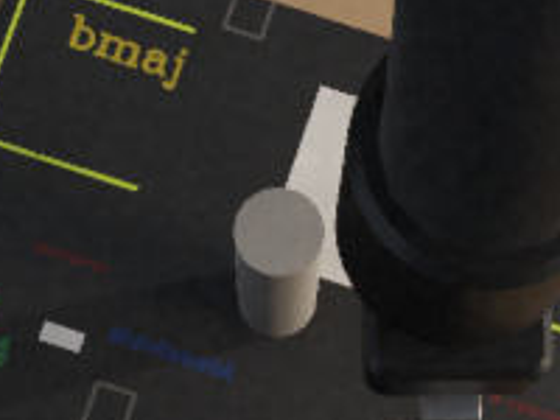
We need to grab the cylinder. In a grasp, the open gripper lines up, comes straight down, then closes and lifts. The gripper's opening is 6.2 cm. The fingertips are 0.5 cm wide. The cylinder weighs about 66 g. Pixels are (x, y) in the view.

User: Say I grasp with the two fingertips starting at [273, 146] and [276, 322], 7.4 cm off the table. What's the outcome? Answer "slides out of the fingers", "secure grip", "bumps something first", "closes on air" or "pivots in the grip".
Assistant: secure grip
